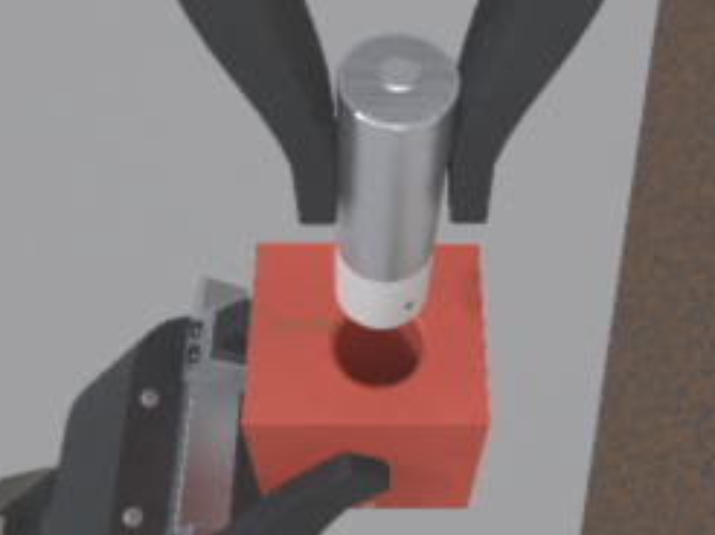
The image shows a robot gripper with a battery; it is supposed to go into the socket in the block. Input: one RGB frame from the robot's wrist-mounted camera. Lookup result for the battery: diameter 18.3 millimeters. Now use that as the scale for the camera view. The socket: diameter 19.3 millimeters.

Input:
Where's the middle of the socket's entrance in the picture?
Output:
(379, 342)
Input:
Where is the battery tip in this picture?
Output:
(381, 287)
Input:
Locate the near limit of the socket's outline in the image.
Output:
(378, 384)
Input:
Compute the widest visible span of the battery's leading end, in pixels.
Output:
91 px
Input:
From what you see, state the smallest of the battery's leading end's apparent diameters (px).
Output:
80 px
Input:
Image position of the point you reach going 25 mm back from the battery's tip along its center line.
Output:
(386, 221)
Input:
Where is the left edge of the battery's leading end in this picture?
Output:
(335, 286)
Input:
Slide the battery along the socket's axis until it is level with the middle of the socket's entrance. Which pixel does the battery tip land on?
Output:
(380, 333)
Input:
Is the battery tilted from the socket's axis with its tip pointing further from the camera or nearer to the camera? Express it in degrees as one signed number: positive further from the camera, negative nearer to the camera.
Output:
0
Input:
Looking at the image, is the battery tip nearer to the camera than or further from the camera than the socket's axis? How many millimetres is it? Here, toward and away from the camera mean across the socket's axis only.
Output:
Further, 2.1 mm
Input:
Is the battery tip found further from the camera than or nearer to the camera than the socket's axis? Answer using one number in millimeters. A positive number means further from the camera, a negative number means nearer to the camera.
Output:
2.1
